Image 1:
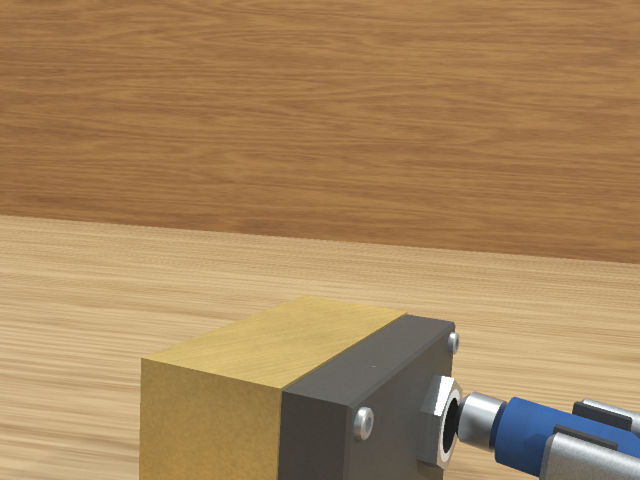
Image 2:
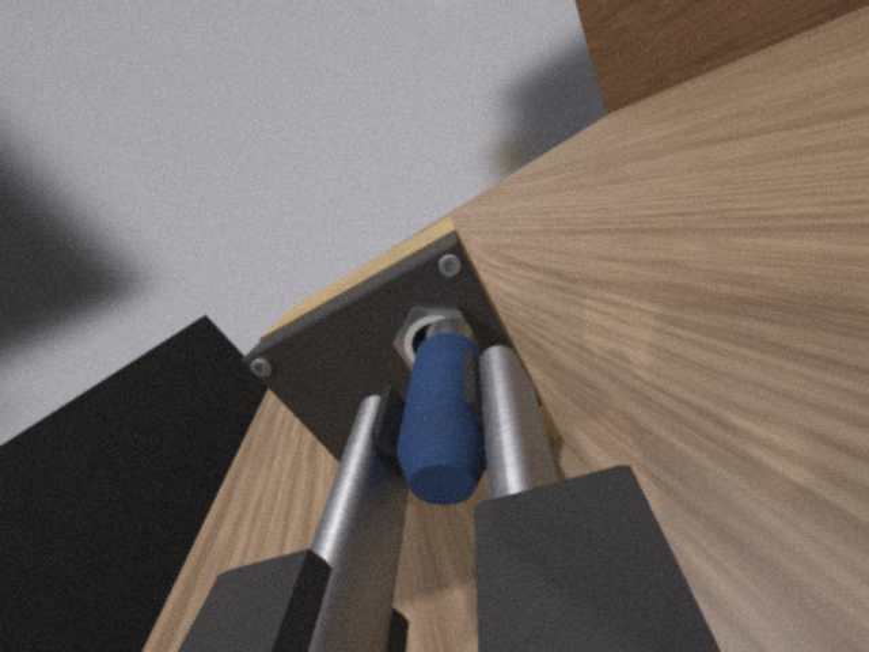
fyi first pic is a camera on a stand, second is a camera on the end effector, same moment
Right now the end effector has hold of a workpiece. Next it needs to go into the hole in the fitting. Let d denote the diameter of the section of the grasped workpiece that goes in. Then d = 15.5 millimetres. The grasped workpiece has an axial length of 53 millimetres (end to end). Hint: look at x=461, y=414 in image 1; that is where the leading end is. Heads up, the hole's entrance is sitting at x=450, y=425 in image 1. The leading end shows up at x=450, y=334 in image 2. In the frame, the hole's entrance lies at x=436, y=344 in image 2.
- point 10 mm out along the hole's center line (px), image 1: x=484, y=432
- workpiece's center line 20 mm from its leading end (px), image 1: x=527, y=436
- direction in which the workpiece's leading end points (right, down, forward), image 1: [-0.84, -0.19, 0.51]
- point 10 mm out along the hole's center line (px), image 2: x=436, y=360
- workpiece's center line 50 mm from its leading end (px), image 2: x=442, y=473
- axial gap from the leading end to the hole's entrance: 1.5 mm
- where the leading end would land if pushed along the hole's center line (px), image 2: x=450, y=332
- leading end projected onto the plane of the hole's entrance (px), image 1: x=456, y=413

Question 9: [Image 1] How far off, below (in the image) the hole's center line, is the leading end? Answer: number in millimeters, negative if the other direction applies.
-3.7

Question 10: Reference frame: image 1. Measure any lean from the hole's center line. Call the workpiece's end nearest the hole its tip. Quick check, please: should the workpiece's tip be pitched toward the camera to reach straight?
Yes

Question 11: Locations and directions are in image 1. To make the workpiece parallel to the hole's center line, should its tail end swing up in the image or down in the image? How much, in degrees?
up, 6°

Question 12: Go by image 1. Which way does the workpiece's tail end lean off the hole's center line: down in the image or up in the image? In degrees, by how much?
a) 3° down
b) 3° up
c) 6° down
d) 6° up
c

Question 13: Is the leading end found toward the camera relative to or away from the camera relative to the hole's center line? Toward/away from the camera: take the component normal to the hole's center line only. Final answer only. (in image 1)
away

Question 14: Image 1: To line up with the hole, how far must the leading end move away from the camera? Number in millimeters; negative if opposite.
-5.1
